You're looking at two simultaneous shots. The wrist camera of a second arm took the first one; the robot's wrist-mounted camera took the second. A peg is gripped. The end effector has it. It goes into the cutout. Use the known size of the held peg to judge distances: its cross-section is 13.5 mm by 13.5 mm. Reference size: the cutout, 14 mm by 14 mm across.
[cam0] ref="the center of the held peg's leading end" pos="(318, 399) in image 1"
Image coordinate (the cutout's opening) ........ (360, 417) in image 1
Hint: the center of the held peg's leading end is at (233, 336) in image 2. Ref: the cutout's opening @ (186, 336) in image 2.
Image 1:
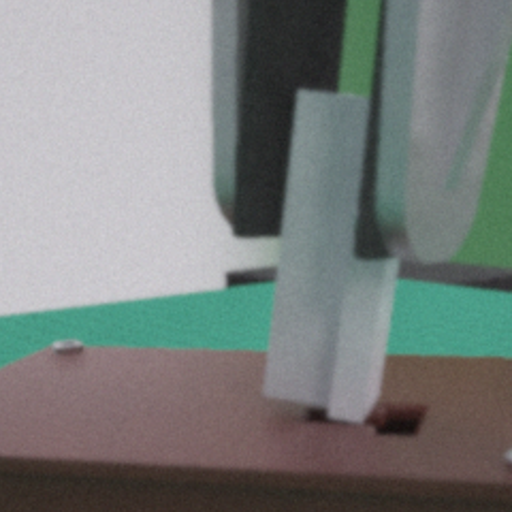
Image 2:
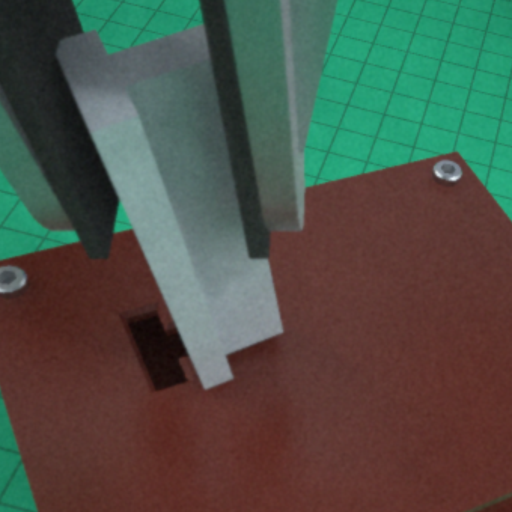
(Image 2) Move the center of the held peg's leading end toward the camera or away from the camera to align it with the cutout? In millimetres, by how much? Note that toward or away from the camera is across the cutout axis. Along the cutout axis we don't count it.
Away, 1.9 mm
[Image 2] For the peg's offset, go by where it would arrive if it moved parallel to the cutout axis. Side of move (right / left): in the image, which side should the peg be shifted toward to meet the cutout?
Left
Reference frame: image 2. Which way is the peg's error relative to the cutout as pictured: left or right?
Right
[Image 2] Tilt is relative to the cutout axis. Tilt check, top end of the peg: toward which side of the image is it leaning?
Left
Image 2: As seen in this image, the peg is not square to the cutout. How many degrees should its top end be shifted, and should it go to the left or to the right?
8 degrees, to the right
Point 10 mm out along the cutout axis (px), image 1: (361, 337)
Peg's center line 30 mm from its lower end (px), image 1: (350, 159)
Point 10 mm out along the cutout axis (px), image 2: (176, 284)
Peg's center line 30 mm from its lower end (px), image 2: (168, 138)
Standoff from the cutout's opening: 1.3 mm
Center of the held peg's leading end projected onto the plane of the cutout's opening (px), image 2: (233, 342)
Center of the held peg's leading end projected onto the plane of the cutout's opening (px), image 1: (318, 409)
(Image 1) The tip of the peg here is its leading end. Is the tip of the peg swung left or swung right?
It's swung left.
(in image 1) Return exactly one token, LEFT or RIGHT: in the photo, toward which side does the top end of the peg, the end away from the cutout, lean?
RIGHT
